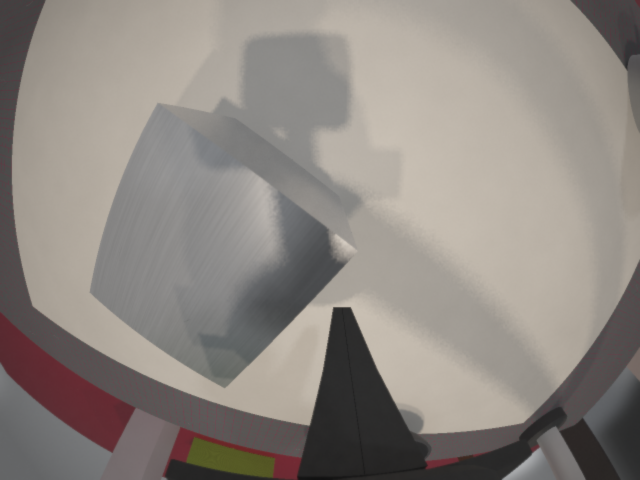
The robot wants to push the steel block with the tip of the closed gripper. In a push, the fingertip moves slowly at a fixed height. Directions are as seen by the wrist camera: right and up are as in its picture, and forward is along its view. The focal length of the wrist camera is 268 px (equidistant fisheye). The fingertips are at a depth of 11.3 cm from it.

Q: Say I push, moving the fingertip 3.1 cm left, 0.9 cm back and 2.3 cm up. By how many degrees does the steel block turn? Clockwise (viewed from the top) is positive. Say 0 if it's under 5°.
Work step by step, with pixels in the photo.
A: The push goes from (340, 319) to (265, 269).
In the photo, it goes mostly left.
The center of mass is at (222, 237).
The push's line passes through the center of mass.
Pushing left, through the center of mass, slides it with almost no turn.
Answer: 0

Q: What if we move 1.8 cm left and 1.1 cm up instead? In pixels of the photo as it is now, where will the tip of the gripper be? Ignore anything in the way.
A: (298, 295)

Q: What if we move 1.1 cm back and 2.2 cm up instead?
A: (343, 271)

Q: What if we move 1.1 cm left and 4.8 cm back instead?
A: (313, 371)

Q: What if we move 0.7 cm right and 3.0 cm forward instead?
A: (350, 302)
